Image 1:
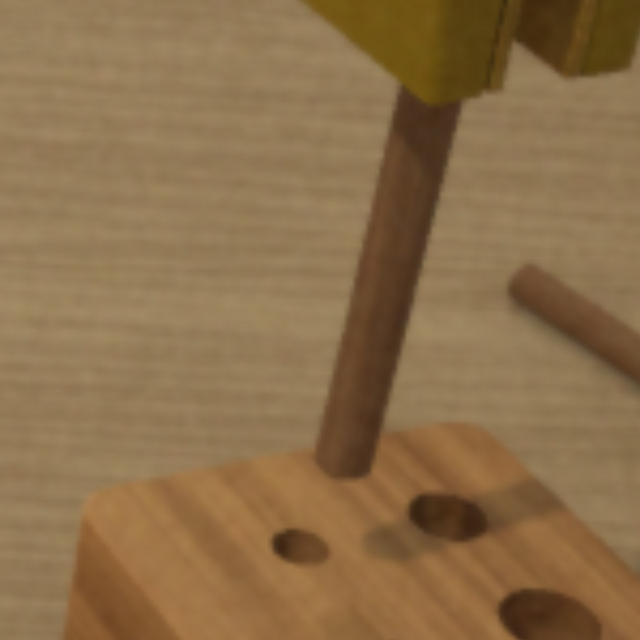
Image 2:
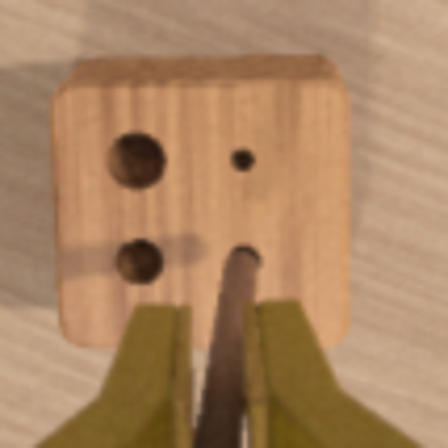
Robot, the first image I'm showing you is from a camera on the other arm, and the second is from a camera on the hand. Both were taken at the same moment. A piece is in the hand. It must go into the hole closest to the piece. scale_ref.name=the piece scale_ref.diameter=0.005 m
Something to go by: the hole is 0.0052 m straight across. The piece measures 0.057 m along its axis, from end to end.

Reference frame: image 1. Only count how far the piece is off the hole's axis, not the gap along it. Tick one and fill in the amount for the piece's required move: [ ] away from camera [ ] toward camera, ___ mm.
Away from camera, 2 mm

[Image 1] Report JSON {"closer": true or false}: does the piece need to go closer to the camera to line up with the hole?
{"closer": false}

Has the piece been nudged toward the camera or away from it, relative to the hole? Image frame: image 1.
Toward it

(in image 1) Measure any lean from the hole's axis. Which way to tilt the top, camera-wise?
Toward the camera.

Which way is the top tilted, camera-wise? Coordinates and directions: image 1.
Away from the camera.

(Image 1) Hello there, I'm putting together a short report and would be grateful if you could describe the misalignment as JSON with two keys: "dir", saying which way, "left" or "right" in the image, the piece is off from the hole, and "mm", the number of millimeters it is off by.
{"dir": "right", "mm": 2}
